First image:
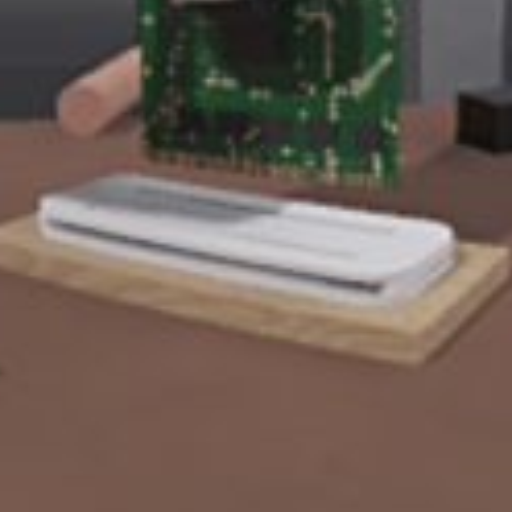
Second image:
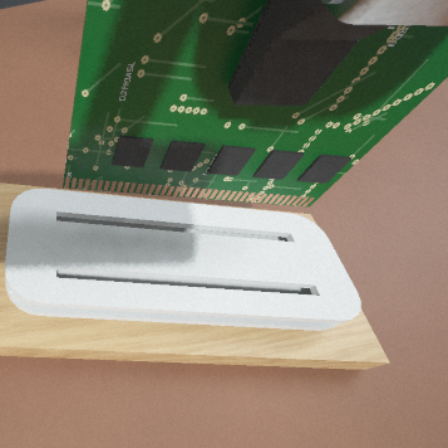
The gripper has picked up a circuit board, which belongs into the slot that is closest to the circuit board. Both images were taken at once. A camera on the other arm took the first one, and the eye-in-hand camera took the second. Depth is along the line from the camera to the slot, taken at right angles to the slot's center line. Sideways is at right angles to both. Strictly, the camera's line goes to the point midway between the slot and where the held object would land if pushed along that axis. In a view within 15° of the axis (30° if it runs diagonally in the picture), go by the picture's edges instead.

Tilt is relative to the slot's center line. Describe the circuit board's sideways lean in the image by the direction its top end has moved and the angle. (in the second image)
Left, 2°
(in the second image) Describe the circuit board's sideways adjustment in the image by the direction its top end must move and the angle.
Right, 2°
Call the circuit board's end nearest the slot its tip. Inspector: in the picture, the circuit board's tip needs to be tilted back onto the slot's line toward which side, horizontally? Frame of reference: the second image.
Left
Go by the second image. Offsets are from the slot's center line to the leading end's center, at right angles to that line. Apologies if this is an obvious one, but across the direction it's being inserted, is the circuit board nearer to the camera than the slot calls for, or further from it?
further
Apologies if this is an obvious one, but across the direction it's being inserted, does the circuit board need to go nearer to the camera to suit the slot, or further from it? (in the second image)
nearer
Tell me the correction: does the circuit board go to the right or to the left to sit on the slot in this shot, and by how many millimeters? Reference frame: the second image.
To the right, 2.9 millimeters
